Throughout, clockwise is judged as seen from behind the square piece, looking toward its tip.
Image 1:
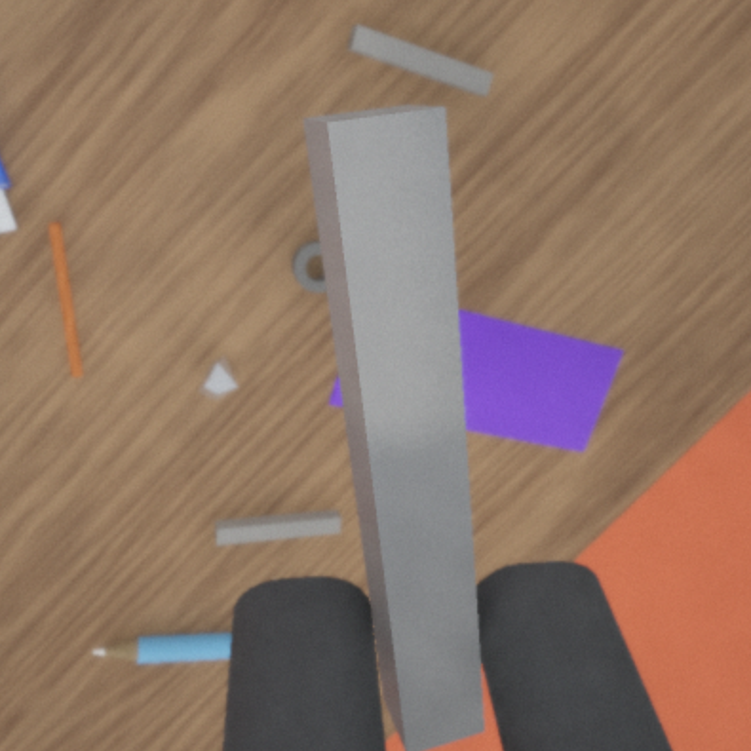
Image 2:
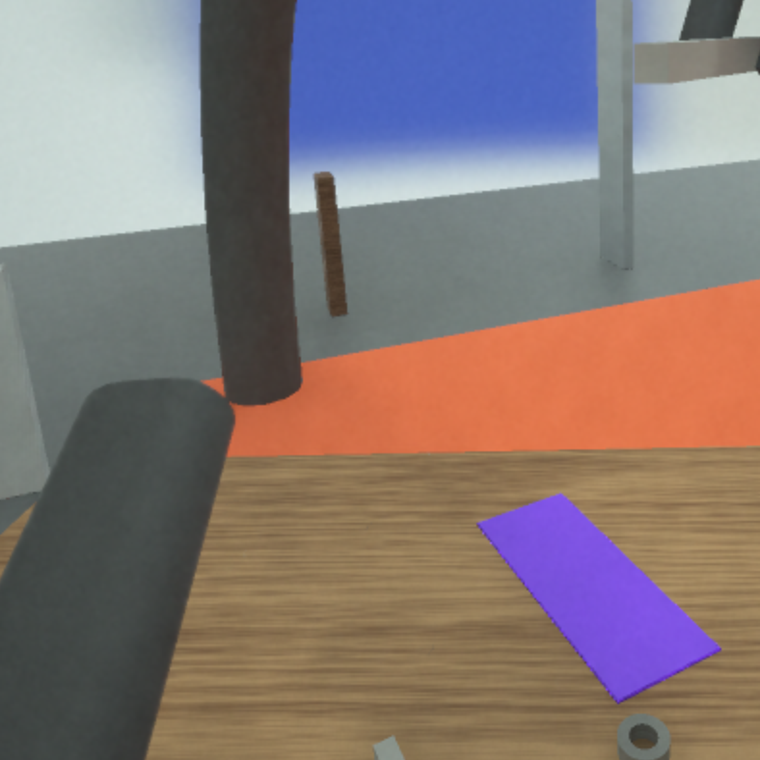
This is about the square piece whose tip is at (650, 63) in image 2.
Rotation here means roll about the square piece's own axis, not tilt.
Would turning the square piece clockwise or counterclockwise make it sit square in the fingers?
counterclockwise
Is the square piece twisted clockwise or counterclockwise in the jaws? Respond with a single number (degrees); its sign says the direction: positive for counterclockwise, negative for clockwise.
-11
